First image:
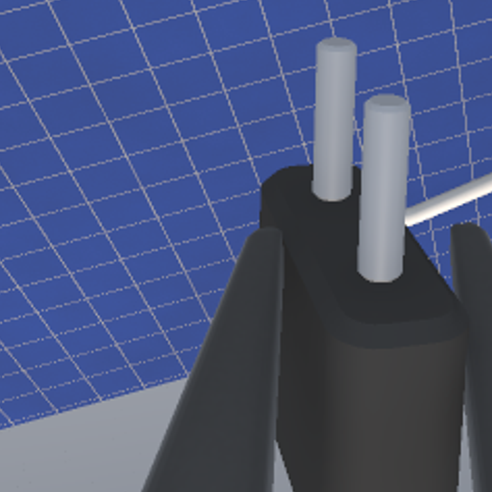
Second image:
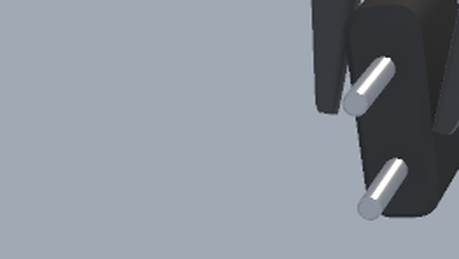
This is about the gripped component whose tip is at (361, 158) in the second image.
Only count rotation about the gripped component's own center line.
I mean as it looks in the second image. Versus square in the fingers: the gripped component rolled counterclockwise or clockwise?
counterclockwise

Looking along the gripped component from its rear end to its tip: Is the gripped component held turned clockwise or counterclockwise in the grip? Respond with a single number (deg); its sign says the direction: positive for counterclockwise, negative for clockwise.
-15

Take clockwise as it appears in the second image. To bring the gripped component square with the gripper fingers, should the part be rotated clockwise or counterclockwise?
clockwise
